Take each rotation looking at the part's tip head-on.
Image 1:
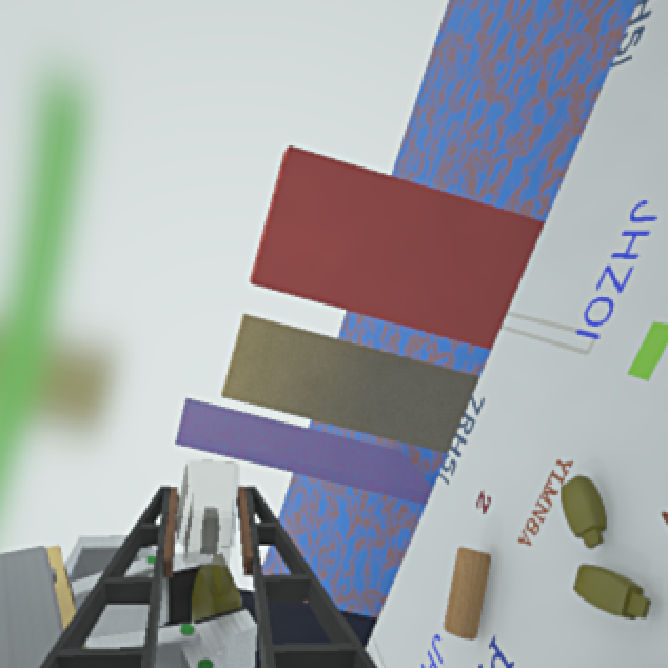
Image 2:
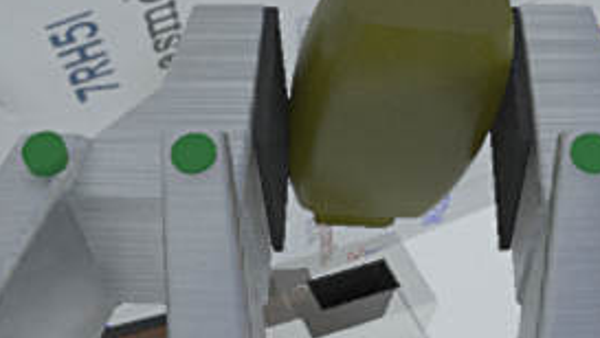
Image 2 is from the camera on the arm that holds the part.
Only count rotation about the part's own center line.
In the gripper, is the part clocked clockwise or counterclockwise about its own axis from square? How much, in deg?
Clockwise, 4 deg
